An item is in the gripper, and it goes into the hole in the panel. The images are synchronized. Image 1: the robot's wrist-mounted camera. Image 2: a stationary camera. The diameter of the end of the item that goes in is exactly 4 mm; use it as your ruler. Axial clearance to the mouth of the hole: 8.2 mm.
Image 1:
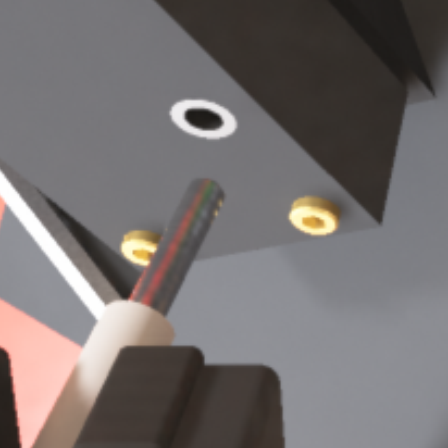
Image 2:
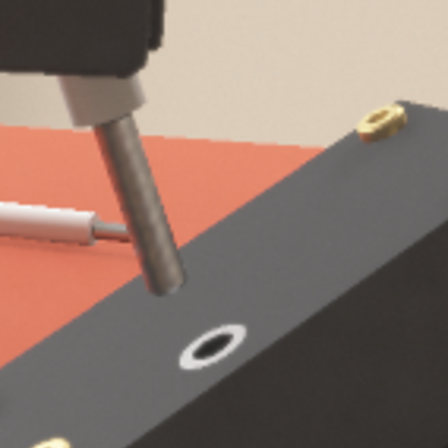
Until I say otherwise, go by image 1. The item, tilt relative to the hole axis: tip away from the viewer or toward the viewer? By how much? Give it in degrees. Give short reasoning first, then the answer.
Tip at (209, 187)
10 mm back along its center line: (171, 260)
If it were straight, that would be at (185, 270)
The difference has a component of 4.4 px toward the viewer
At about 4.71 px/mm, that's 4.4 / 4.71 = 0.9 mm
Its back end leans asin(0.9 / 10) = 5° that way, so its tip points away from the viewer
So: 5° away

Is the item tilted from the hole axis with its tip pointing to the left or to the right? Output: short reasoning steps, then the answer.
Tip at (209, 187)
10 mm back along its center line: (171, 260)
If it were straight, that would be at (185, 270)
The difference has a component of 15.8 px to the left
At about 10.01 px/mm, that's 15.8 / 10.01 = 1.6 mm
Its back end leans asin(1.6 / 10) = 9° that way, so its tip points to the right
So: right

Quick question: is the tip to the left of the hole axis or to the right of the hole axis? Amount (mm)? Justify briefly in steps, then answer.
Tip at (209, 187), hole at (203, 118)
Gap along the axis ≈ 8.2 mm
Pushed straight in, it lands at (227, 123)
Its miss has a component of 23.9 px to the right
Scale that way ≈ 9.33 px/mm
Offset = 23.9 / 9.33 = 2.6 mm
So: 2.6 mm right
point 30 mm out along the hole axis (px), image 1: (128, 371)
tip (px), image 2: (169, 289)
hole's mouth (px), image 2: (212, 346)
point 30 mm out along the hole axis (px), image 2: (71, 83)
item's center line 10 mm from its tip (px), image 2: (136, 192)
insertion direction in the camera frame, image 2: [0.42, 0.87, 0.25]
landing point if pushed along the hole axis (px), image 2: (207, 360)

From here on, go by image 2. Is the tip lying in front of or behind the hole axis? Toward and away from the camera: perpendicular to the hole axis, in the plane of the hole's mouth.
in front

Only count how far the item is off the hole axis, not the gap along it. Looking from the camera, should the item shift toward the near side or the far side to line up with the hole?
Far side

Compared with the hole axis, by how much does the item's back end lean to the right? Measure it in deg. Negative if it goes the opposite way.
9

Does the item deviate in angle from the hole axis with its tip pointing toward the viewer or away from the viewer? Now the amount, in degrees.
5° toward

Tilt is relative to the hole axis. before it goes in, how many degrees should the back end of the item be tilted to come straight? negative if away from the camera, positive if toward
+5°
